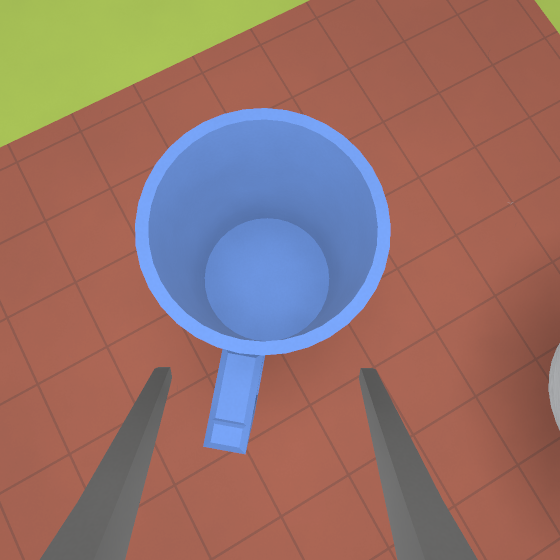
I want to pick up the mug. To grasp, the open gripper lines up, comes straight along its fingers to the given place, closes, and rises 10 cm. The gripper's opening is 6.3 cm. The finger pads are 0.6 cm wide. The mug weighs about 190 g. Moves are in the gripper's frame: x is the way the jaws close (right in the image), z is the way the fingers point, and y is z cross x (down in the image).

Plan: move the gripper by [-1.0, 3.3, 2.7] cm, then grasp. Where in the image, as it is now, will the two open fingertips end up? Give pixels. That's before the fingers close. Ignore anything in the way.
[171, 383] and [316, 384]

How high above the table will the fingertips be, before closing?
1.8 cm

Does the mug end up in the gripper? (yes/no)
yes

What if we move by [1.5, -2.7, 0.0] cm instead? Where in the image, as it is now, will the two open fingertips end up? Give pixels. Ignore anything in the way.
[212, 306] and [421, 307]

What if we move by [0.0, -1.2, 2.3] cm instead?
[181, 302] and [352, 303]
